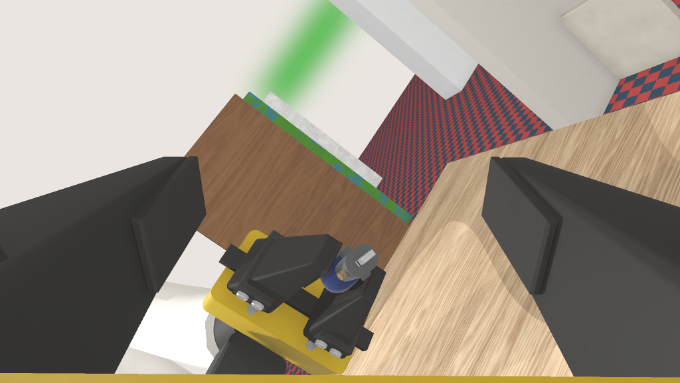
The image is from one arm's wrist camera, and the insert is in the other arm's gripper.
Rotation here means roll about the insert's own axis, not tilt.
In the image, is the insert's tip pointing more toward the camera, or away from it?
Toward
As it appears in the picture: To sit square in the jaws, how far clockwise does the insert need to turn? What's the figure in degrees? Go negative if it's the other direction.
-23.0
